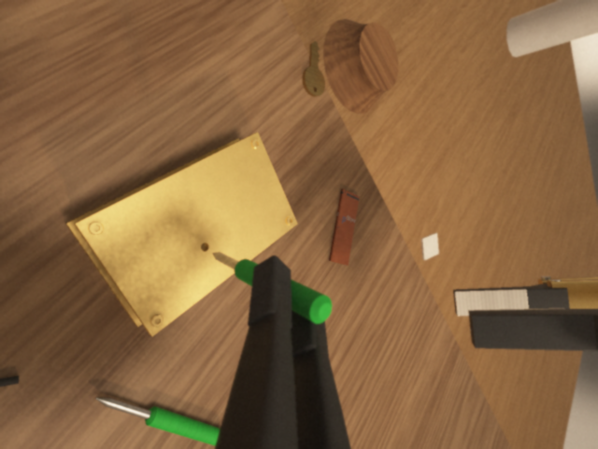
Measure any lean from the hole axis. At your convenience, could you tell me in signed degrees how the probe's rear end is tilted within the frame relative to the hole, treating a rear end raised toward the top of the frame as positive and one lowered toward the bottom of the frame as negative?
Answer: -9°

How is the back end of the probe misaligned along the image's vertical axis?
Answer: Tilted down

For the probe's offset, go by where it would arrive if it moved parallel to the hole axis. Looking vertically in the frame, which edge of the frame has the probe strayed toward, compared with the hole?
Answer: The bottom edge

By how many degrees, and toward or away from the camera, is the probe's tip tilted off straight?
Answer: 2 degrees, away from the camera.

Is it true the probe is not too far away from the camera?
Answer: Yes

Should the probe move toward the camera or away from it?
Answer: away
